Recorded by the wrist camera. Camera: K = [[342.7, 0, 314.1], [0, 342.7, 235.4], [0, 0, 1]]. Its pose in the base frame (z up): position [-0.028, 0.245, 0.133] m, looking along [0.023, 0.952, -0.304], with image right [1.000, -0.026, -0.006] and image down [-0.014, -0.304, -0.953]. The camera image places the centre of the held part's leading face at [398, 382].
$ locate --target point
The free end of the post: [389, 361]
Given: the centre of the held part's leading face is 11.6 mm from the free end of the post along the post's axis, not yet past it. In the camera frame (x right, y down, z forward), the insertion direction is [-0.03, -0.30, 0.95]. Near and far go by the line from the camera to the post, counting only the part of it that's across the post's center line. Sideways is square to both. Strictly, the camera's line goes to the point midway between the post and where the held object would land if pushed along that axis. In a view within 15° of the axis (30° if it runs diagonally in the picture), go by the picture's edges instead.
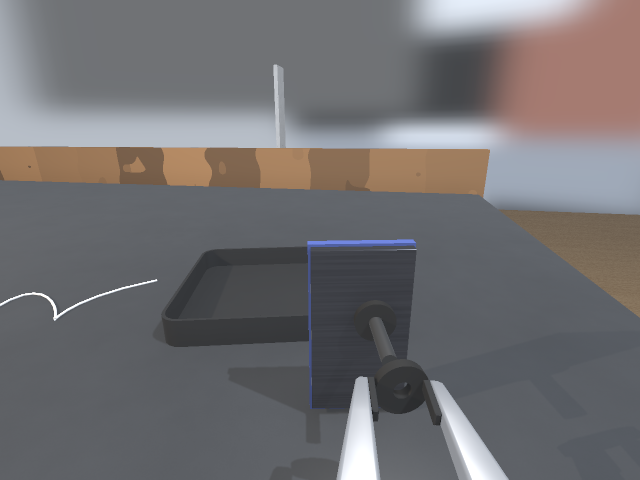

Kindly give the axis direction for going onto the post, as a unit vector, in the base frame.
[0.00, 1.00, 0.00]
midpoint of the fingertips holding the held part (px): [397, 383]
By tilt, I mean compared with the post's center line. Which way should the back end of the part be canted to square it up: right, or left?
It should be canted left.
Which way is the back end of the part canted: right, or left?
It's canted right.
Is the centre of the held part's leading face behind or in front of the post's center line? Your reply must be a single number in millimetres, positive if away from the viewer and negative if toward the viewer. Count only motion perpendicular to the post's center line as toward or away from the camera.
0.6
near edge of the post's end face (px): [387, 355]
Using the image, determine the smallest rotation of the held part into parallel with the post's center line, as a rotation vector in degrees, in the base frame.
[2, 0, -5]
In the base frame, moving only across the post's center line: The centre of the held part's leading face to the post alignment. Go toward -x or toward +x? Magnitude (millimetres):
-x, 0.7 mm
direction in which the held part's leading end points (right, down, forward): [-0.10, -0.26, 0.96]
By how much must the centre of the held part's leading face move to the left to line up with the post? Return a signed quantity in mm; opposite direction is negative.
0.6
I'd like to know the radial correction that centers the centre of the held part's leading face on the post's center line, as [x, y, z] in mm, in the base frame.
[-0.7, 0.0, 0.4]
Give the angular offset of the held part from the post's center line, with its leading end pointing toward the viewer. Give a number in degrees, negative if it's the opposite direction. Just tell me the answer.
-1
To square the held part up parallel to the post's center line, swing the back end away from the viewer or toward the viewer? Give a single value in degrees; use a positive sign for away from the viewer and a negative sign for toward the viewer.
1
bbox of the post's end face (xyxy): [381, 355, 397, 368]
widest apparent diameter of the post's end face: 16 px
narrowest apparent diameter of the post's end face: 13 px
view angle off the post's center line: 40°
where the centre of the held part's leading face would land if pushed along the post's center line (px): [391, 362]
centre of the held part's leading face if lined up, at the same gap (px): [396, 381]
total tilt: 5°
